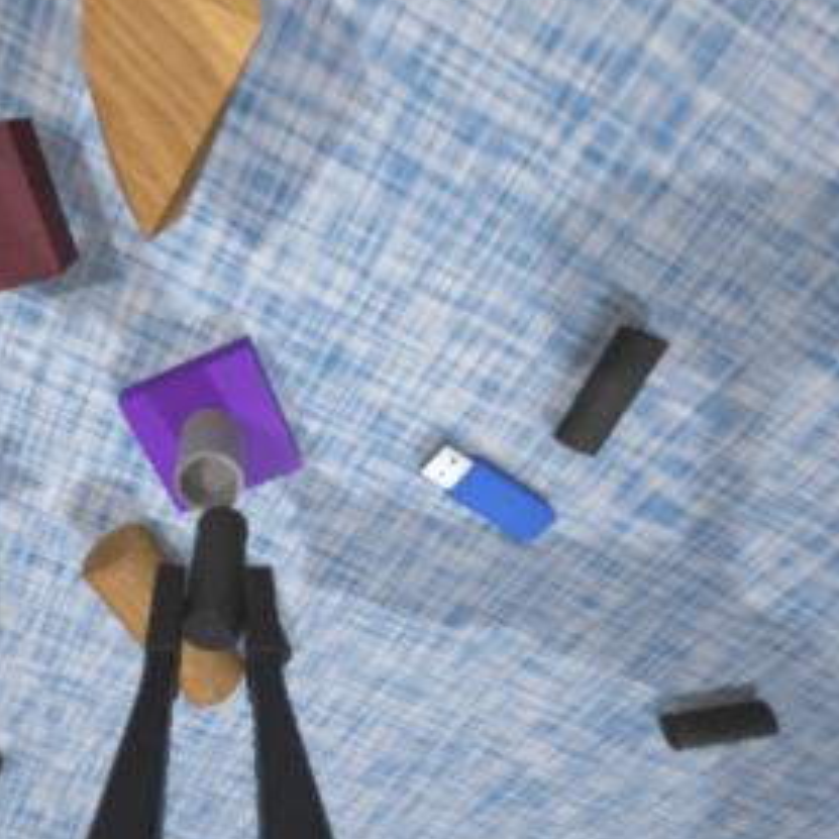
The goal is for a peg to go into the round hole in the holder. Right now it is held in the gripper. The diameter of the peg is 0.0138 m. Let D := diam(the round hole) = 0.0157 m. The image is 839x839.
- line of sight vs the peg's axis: 41 degrees
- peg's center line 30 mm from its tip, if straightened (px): (220, 599)
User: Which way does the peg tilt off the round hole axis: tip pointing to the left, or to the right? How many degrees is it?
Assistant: right, 3 degrees
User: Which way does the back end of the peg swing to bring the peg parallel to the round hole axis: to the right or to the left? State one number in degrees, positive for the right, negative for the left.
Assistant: 3
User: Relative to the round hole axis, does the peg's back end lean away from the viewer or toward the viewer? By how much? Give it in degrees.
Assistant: away, 7 degrees
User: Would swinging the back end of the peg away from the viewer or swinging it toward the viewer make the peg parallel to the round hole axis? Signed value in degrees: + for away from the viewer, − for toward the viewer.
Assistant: -7
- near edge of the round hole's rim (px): (210, 457)
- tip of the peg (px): (222, 526)
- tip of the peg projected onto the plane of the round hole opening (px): (222, 514)
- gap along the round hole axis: 5.8 mm
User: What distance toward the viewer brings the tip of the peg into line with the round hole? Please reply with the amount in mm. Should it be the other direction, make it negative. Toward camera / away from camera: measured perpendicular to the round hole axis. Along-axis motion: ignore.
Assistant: 9.5
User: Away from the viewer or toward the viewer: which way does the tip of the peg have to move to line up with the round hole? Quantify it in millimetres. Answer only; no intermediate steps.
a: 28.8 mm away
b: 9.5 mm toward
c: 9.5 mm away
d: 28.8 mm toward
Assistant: b
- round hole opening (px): (208, 483)
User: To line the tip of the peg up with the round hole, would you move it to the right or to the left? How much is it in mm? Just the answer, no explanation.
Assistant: left, 4.2 mm
